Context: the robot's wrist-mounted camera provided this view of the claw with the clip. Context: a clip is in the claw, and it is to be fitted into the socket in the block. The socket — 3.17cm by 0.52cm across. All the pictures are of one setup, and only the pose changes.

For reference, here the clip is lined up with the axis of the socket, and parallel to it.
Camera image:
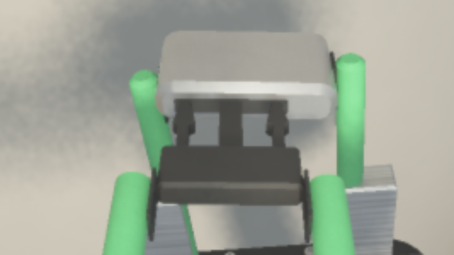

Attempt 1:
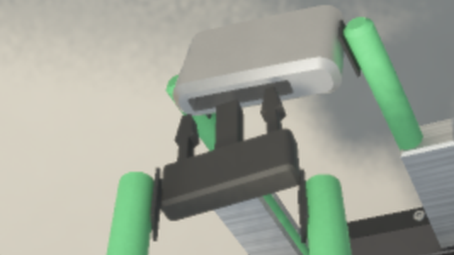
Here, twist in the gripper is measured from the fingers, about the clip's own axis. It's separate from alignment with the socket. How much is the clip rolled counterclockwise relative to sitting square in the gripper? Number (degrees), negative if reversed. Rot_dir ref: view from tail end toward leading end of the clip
23

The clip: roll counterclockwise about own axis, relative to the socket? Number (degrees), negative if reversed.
2

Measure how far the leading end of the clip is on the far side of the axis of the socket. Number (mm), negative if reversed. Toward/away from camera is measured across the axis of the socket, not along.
-2.6

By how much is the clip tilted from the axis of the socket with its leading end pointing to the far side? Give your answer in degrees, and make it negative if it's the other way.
6

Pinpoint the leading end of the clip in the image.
(229, 107)

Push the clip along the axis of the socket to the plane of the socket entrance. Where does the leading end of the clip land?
(235, 87)

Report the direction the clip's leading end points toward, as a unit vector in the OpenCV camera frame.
[0.00, -0.70, 0.71]

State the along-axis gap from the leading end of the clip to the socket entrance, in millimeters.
8.6

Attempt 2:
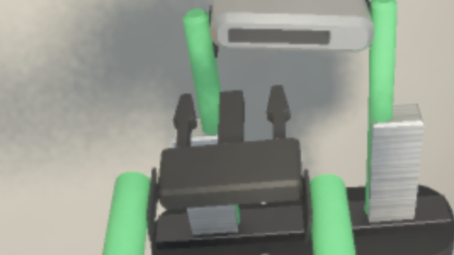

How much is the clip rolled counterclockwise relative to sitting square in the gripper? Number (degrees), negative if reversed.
9

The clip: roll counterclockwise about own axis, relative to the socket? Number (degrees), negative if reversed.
9

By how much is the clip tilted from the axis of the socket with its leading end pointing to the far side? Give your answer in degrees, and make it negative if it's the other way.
-8

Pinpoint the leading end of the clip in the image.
(232, 95)

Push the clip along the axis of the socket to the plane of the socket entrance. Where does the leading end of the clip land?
(232, 36)

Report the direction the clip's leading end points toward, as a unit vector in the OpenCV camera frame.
[0.01, -0.79, 0.61]

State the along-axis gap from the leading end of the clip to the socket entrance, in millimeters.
30.5

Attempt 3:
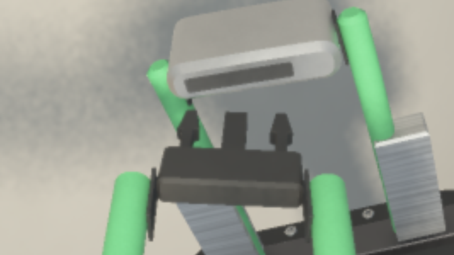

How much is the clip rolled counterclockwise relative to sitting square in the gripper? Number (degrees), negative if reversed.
0

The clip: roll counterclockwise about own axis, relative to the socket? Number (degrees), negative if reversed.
-13

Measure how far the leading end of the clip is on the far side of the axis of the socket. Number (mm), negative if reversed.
5.5

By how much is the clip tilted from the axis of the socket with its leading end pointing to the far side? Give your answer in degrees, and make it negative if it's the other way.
7

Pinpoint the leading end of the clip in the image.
(236, 118)

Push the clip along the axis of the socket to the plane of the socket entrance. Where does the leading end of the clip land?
(236, 93)

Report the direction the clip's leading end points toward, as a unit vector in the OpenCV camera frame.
[0.05, -0.61, 0.79]

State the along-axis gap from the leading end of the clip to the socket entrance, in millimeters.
11.9

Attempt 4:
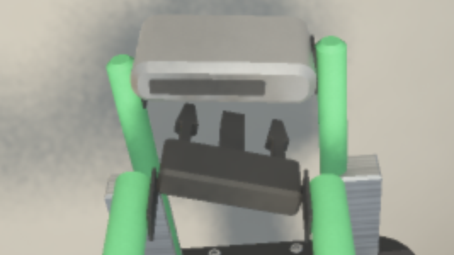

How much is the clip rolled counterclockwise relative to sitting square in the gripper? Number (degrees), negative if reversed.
-11

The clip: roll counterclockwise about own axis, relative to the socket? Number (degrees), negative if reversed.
-11

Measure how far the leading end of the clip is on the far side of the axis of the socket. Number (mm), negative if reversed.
9.6

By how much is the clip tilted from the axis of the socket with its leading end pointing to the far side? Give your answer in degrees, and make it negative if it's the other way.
5

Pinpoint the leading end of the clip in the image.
(232, 118)

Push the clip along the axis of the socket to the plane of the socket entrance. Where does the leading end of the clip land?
(232, 116)

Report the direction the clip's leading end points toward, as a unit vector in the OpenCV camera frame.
[0.01, -0.61, 0.79]

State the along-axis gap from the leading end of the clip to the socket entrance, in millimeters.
0.7

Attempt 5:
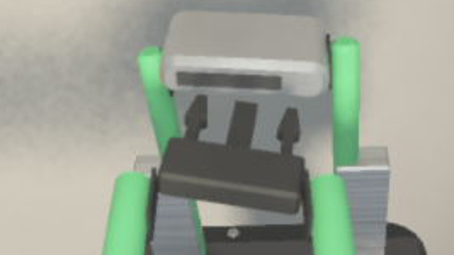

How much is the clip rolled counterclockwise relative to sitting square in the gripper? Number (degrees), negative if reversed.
-3

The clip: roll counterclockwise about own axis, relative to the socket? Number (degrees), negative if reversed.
-3

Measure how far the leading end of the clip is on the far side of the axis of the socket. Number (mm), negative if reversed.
-2.9

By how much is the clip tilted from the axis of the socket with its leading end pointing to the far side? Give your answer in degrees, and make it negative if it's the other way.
-1

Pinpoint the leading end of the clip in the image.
(246, 107)

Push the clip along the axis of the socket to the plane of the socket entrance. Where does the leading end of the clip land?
(249, 74)

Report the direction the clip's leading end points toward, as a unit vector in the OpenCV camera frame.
[0.14, -0.70, 0.70]

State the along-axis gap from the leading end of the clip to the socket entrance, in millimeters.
15.9

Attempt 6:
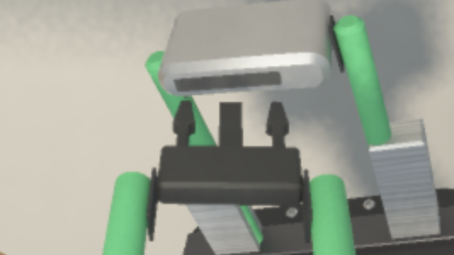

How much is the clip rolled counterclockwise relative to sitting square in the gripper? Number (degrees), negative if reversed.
0

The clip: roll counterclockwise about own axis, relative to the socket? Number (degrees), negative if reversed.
-12

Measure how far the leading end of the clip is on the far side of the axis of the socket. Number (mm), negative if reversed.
-1.2

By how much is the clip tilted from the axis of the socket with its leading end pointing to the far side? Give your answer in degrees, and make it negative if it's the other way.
7

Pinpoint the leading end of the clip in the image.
(231, 107)

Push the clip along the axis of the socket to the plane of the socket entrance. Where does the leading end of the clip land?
(236, 80)

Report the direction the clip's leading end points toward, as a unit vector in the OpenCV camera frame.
[0.00, -0.70, 0.71]

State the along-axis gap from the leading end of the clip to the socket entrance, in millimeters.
11.4

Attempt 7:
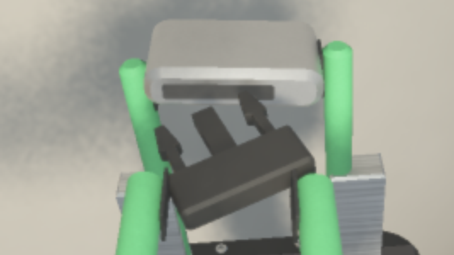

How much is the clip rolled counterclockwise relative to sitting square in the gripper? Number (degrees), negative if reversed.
13

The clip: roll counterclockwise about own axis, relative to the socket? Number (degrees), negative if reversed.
12

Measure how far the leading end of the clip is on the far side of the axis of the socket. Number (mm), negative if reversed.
2.9

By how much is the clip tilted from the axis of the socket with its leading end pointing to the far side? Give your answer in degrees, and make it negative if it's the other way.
3

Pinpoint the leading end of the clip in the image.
(202, 115)

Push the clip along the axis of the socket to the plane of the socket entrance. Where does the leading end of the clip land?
(203, 99)

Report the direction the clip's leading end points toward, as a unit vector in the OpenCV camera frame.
[-0.37, -0.63, 0.68]

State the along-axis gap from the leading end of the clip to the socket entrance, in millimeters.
7.2
